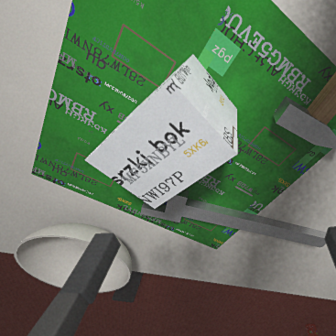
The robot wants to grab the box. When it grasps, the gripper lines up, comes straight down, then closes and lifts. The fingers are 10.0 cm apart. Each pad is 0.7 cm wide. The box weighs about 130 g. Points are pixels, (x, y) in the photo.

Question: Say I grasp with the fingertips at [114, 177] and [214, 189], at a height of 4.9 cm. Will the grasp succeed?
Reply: No.
